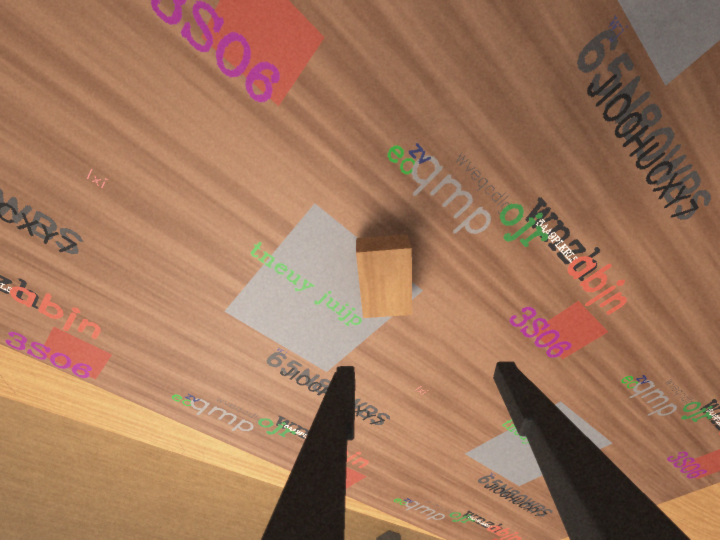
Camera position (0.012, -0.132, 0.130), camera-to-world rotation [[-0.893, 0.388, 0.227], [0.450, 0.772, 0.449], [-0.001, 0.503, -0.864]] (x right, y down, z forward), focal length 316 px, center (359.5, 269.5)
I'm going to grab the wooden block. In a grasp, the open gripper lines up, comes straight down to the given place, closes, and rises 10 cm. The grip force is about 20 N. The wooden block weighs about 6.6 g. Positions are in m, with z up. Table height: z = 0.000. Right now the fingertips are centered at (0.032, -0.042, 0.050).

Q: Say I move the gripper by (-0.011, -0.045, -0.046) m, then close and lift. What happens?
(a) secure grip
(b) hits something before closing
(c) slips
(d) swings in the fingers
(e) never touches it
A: e

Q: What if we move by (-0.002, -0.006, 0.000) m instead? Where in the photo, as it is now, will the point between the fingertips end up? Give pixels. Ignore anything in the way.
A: (423, 360)

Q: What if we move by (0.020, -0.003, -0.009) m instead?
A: (370, 364)
